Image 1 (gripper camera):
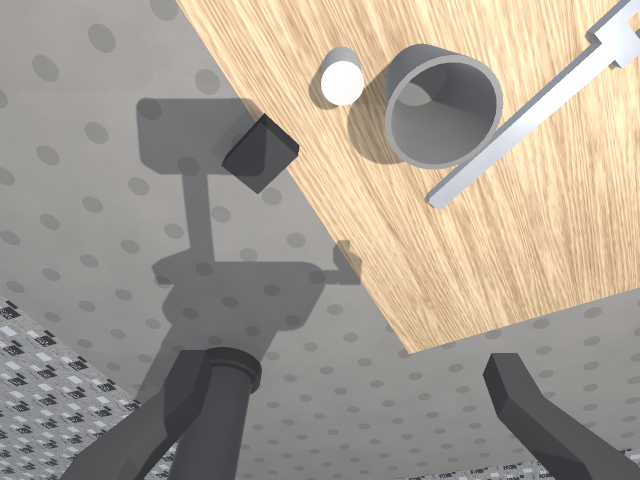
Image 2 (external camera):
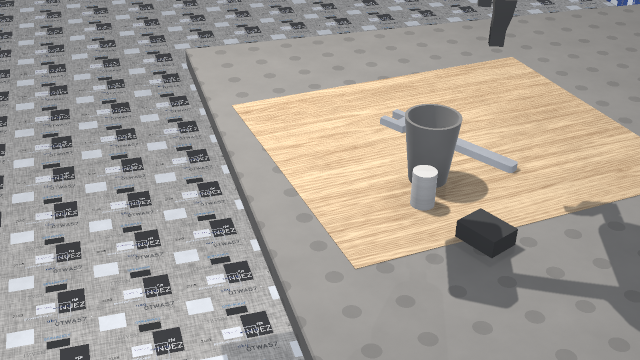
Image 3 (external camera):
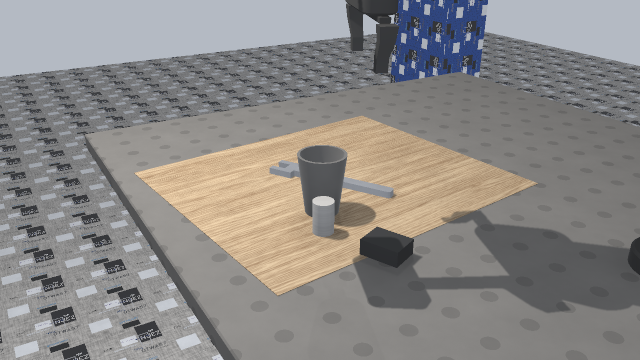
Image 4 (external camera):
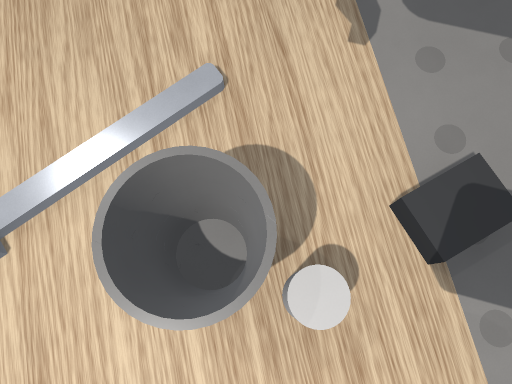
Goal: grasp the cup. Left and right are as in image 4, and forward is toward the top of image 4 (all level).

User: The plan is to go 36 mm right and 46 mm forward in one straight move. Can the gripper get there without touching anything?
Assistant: Yes.
